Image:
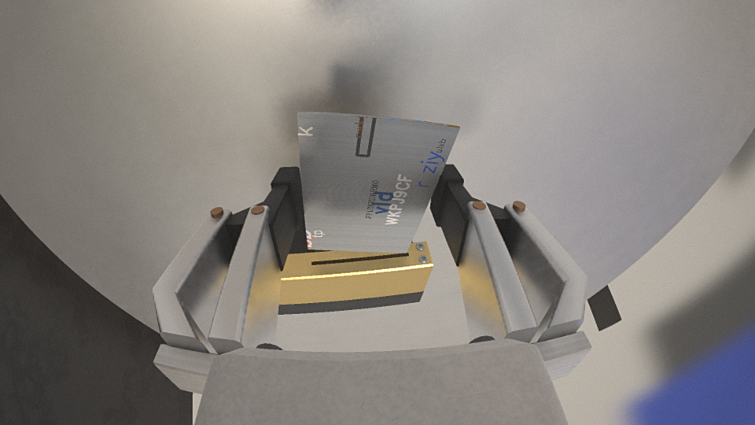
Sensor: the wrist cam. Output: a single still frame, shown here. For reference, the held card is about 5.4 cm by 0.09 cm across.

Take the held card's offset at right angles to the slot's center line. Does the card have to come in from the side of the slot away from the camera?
Yes

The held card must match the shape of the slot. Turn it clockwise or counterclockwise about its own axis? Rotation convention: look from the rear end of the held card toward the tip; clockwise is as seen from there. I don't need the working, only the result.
Counterclockwise

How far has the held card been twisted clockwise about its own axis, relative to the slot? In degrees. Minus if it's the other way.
5

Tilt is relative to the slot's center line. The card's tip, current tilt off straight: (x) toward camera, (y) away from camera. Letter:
y

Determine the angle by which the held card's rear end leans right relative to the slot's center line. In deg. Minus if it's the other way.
7

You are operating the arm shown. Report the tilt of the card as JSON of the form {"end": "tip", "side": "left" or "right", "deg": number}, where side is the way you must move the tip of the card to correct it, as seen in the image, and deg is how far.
{"end": "tip", "side": "right", "deg": 7}
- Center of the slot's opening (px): [360, 259]
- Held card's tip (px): [357, 251]
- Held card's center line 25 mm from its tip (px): [362, 225]
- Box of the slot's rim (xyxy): [311, 252, 409, 265]
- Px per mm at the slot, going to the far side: 1.5
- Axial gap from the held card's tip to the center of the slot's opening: 7 mm
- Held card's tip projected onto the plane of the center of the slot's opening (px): [358, 257]
